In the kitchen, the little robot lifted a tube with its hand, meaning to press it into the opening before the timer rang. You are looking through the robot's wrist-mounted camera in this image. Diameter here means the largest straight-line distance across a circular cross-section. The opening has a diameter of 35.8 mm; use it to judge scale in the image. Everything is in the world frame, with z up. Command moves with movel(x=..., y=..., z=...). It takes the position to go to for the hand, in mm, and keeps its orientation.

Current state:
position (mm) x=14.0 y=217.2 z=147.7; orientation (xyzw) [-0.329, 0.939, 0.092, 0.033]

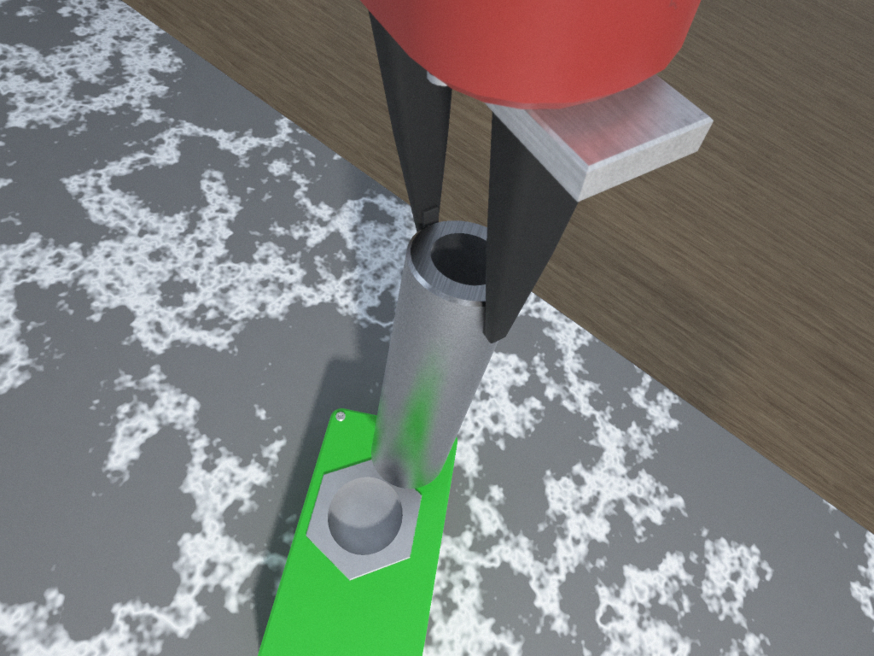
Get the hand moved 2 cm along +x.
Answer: movel(x=34.0, y=217.2, z=147.7)
